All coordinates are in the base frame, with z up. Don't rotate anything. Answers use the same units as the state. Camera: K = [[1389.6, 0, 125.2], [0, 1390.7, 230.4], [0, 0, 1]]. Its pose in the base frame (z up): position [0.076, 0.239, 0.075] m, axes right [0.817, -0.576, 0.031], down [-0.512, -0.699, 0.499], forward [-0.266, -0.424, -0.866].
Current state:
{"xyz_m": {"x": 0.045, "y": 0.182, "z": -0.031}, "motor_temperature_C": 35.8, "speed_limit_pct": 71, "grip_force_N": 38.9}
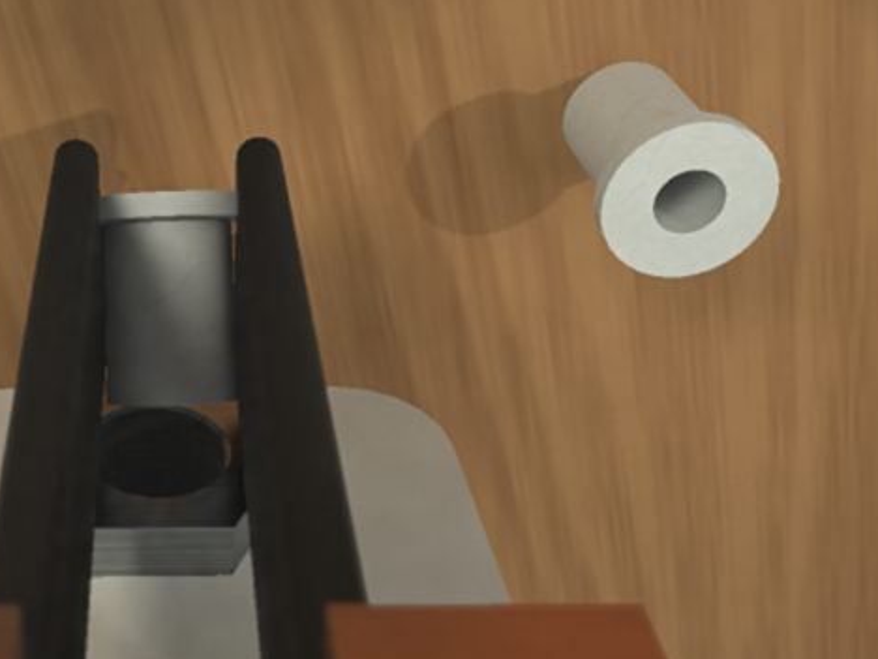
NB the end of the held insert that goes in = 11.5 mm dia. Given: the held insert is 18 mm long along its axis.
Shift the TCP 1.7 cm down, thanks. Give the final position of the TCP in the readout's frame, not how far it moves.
{"x": 0.045, "y": 0.182, "z": -0.048}
